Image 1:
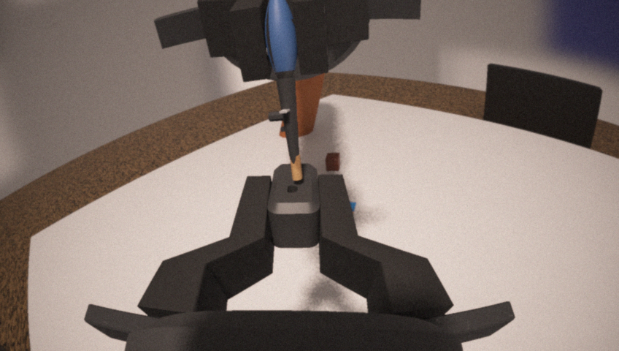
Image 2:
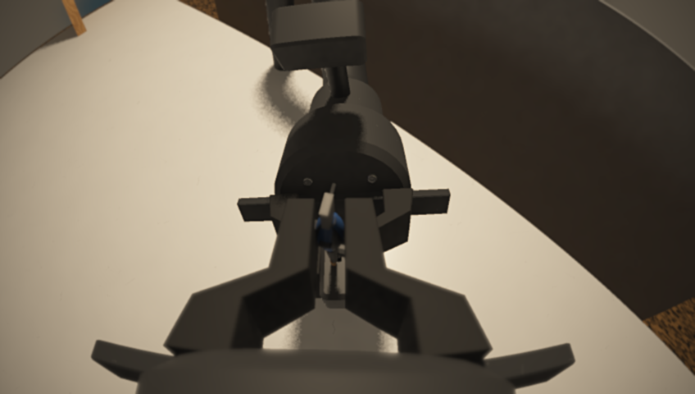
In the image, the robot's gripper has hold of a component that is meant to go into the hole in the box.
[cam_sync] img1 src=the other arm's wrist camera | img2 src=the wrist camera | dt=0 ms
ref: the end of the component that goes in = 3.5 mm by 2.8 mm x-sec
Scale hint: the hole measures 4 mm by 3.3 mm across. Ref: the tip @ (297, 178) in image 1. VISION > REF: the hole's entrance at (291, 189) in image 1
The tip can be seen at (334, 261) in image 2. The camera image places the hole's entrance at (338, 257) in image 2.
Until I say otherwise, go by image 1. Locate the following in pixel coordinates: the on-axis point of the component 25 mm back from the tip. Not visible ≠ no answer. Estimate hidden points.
(287, 97)
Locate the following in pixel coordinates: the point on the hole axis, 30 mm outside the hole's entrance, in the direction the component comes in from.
(286, 92)
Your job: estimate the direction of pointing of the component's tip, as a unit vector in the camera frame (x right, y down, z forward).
[0.10, 0.94, 0.34]
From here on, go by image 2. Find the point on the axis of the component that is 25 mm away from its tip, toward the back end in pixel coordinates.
(332, 247)
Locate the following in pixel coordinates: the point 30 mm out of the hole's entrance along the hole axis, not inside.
(330, 224)
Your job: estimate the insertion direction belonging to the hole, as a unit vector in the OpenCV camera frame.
[0.08, 0.56, 0.82]
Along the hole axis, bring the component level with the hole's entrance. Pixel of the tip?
(334, 263)
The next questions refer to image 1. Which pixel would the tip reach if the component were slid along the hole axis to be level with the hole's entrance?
(297, 184)
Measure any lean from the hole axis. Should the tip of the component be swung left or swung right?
It should be swung left.
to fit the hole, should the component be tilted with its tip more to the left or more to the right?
left
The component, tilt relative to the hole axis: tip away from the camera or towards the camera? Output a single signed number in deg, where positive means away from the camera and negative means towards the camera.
-11
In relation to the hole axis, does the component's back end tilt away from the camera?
Yes
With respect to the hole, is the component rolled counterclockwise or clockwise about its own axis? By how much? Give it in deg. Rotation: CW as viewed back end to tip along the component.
Can't tell exactly from this view: somewhere between 18° clockwise and 14° counterclockwise. A closer look or another angle would help.
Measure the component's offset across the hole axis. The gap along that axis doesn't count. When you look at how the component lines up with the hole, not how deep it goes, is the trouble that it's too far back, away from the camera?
Yes
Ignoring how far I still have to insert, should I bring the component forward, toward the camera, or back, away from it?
I should bring it forward.
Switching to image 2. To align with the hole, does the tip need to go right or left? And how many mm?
2.4 mm right
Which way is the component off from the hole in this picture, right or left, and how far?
Left, 2.4 mm
